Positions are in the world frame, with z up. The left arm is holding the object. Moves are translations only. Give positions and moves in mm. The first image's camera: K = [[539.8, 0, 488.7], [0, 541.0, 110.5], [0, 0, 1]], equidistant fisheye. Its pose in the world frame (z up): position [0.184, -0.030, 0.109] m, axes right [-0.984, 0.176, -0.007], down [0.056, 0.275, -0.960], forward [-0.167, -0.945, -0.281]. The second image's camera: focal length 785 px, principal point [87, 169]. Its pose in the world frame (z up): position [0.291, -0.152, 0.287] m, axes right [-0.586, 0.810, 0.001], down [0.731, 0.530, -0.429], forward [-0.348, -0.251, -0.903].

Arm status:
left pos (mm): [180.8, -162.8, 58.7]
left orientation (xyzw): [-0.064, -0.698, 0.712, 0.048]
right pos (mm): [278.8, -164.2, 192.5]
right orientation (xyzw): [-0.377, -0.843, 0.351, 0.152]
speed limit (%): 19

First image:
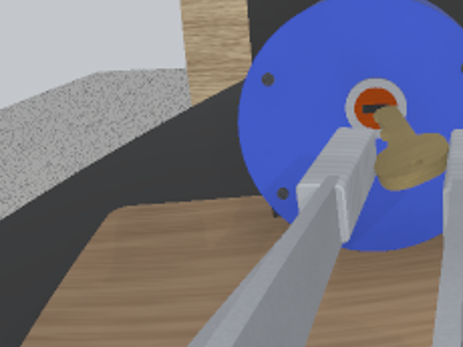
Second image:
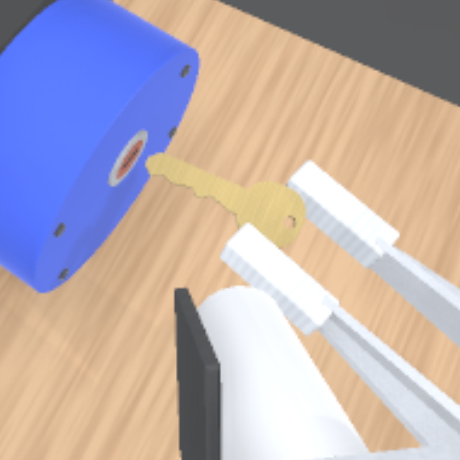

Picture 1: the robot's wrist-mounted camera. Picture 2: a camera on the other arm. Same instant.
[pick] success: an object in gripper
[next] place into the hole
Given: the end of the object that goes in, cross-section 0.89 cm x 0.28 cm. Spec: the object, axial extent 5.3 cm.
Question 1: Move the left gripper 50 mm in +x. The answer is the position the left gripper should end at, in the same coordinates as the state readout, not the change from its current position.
[230.8, -162.8, 58.7]
